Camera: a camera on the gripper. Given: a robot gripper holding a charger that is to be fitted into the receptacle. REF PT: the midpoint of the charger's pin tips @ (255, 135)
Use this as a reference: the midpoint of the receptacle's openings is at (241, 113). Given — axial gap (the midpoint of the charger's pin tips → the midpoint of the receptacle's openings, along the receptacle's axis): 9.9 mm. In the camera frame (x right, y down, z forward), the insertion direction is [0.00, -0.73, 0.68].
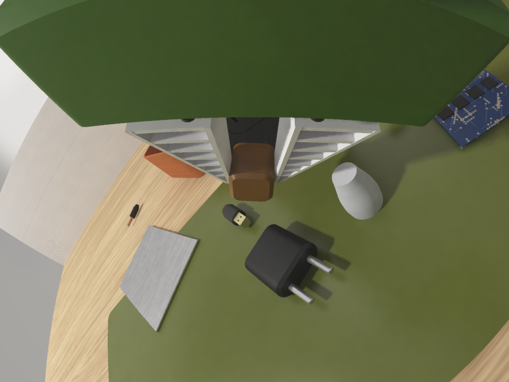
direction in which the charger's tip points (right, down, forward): [0.06, -0.78, 0.63]
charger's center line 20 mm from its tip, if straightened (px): (255, 156)
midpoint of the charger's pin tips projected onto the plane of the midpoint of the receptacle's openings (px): (255, 127)
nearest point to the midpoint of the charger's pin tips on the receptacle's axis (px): (241, 121)
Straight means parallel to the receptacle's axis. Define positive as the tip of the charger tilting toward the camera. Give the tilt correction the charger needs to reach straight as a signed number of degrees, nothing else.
-4
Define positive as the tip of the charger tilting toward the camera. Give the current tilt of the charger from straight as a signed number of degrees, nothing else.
4
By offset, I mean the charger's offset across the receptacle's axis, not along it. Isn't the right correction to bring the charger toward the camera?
Yes
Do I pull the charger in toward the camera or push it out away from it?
Pull it in toward the camera, 10.0 mm.
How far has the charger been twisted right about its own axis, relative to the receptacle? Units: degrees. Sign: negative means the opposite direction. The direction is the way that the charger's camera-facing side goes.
+41
